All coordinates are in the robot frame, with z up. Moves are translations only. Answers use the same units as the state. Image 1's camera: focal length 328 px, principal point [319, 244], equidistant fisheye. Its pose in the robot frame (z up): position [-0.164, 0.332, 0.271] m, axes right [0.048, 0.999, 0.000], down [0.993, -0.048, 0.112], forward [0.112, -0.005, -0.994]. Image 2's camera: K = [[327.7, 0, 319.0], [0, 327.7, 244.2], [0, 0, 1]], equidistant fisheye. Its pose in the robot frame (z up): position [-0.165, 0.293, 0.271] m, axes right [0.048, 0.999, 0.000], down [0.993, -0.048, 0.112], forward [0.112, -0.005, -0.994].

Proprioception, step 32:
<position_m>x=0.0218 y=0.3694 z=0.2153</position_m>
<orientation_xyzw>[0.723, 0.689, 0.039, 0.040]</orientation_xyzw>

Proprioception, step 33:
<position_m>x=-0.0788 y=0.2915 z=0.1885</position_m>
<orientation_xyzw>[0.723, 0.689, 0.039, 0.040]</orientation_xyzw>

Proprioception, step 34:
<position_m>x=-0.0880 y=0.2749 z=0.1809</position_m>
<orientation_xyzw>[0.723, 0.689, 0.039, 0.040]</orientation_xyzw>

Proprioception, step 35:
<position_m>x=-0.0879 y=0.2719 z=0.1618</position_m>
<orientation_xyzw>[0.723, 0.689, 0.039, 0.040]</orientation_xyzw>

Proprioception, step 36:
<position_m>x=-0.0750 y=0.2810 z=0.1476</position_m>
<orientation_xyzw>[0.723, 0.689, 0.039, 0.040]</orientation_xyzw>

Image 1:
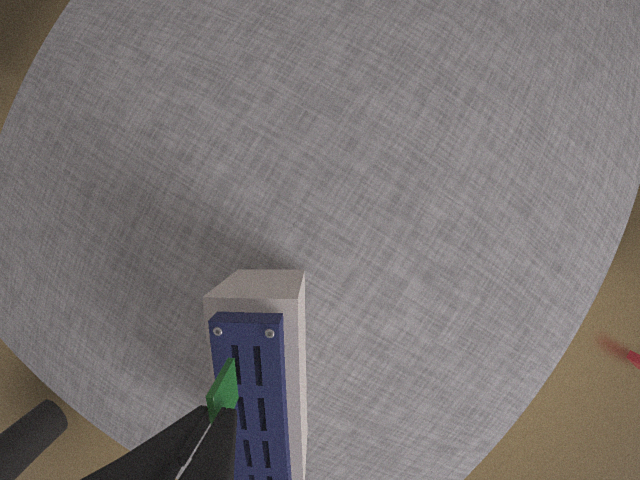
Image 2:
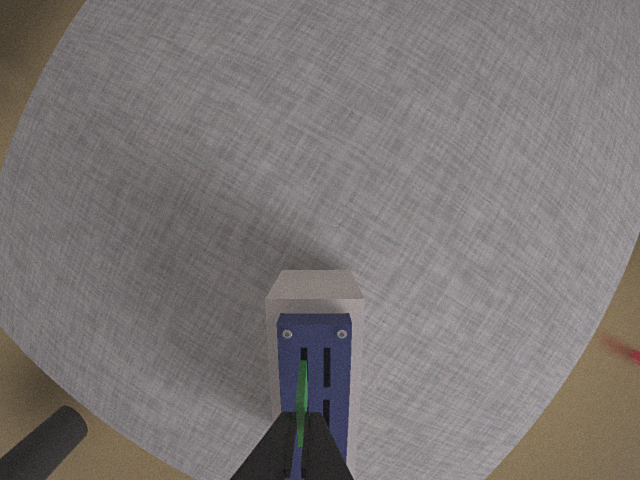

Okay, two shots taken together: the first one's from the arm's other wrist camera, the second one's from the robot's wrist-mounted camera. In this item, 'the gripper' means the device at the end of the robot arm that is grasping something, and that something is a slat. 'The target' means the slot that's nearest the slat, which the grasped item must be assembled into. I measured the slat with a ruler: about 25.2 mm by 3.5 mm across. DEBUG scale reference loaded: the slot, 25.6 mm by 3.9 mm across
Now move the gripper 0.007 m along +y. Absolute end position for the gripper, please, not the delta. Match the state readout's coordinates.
x=-0.0750 y=0.2880 z=0.1476
